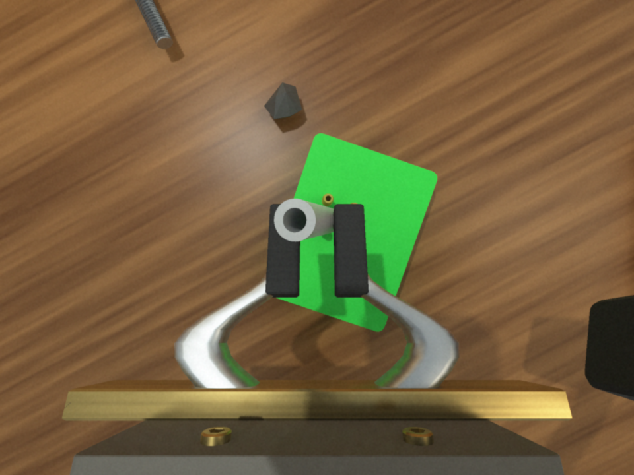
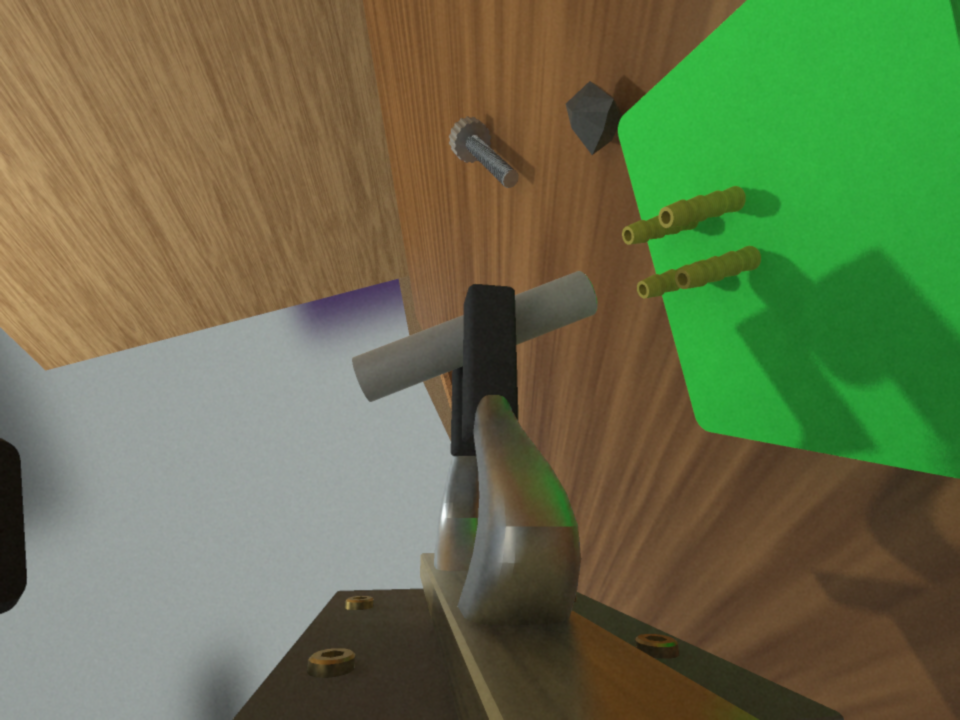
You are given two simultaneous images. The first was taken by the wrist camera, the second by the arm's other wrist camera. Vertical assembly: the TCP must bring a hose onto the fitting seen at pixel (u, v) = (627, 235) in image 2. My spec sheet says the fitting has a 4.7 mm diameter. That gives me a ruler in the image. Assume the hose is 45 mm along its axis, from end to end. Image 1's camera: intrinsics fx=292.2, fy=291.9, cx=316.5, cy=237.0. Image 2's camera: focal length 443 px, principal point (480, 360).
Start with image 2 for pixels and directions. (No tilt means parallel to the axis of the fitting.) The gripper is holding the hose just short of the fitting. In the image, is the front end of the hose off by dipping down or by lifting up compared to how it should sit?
up
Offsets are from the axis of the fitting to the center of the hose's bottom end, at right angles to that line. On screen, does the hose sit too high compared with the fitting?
No
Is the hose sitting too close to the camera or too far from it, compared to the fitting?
Too close
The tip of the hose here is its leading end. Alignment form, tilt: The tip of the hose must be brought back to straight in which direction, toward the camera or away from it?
The tip must be brought back 10.4° away from the camera.
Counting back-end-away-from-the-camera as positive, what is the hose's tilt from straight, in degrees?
10.4 degrees
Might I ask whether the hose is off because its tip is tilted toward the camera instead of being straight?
Yes
